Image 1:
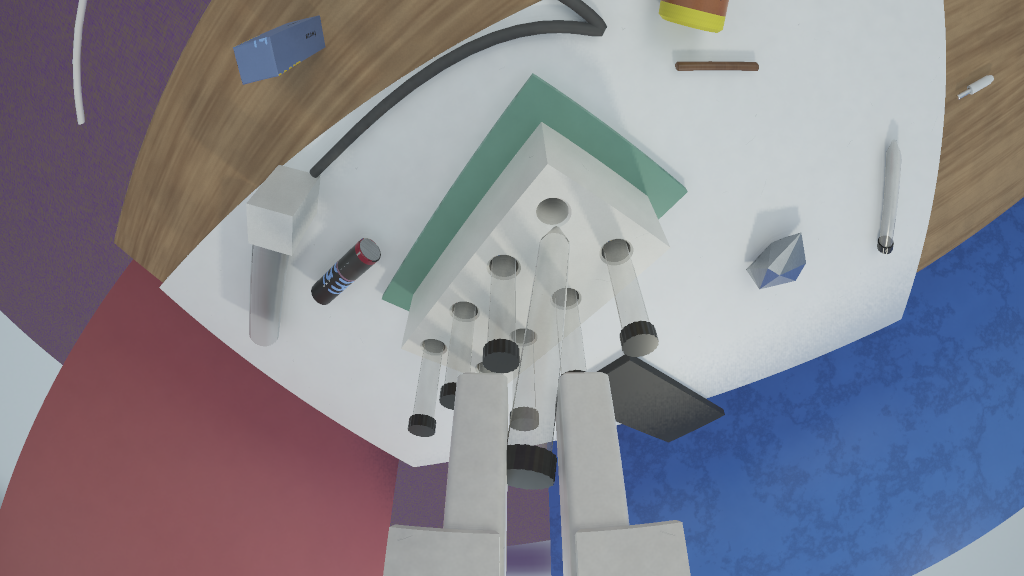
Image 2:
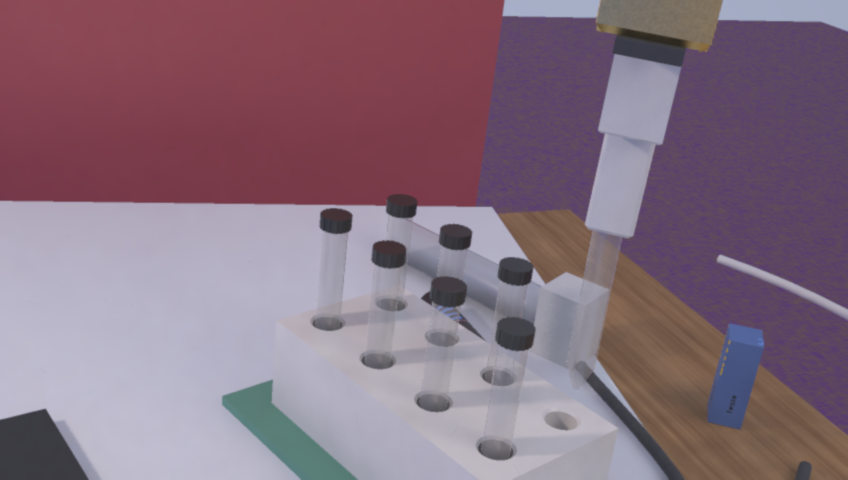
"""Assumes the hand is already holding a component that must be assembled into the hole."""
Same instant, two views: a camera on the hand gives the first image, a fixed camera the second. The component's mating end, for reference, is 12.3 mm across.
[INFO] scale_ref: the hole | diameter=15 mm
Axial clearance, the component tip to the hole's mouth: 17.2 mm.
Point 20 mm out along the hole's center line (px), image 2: [568, 380]
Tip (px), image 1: [556, 229]
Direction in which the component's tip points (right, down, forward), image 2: [-0.14, 0.95, 0.29]
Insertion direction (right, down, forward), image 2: [-0.11, 0.90, 0.41]
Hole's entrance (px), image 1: [552, 213]
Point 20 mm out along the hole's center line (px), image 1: [555, 239]
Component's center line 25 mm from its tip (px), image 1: [552, 268]
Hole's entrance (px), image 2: [561, 418]
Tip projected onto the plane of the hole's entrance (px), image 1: [553, 206]
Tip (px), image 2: [575, 388]

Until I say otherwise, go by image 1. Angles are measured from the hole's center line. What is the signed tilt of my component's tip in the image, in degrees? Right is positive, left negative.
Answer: 8°

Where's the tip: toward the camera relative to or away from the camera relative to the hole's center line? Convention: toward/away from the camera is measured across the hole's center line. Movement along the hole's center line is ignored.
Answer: Toward

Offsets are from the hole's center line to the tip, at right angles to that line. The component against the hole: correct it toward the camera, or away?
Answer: away
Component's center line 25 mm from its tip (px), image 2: [586, 335]
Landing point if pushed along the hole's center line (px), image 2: [569, 420]
